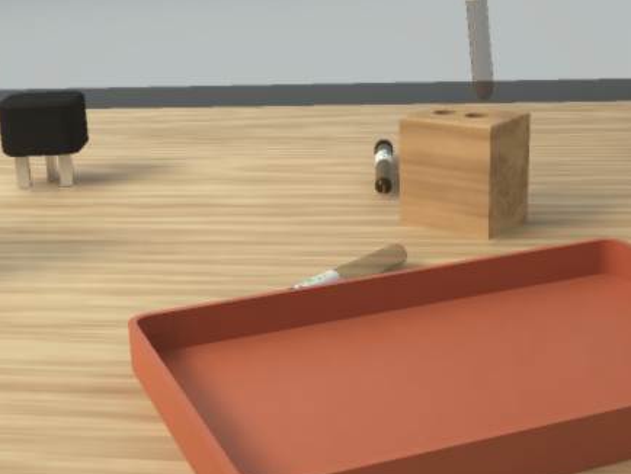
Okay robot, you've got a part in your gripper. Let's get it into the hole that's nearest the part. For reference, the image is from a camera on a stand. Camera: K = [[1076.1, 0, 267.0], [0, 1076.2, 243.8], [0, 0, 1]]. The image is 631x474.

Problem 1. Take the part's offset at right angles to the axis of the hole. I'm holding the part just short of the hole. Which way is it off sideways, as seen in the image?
Right.
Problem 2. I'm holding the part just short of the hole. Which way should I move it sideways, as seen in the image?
Left.
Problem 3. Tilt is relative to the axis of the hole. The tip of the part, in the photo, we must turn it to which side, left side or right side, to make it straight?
left
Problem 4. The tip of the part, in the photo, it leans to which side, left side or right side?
right
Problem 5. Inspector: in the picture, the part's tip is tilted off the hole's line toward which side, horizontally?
Right
